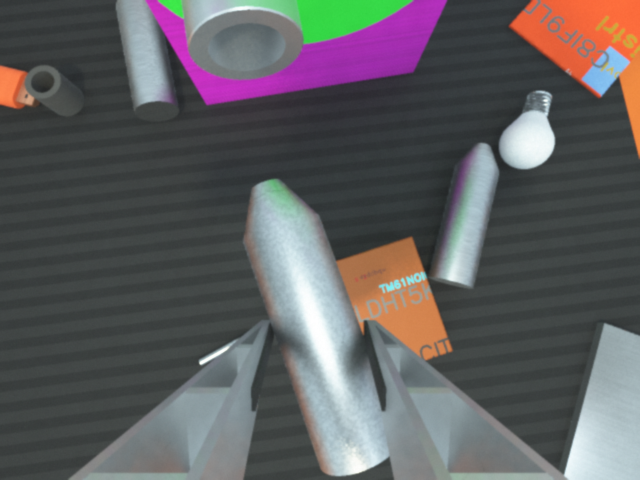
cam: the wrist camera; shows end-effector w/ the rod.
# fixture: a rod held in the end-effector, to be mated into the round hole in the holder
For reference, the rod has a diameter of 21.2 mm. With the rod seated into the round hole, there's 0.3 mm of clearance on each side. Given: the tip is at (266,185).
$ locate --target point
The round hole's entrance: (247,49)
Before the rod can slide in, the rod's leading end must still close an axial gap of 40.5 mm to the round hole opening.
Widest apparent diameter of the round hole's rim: 77 px
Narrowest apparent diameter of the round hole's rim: 48 px
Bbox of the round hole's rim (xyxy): [208, 23, 285, 70]
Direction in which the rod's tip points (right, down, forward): [-0.34, -0.93, 0.12]
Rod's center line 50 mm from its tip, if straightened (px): (297,376)
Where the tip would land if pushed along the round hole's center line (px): (243,47)
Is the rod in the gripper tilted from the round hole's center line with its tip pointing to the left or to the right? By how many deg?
Left, 10°
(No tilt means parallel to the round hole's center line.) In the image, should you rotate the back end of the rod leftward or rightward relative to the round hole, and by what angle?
Leftward, 10°
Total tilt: 10°
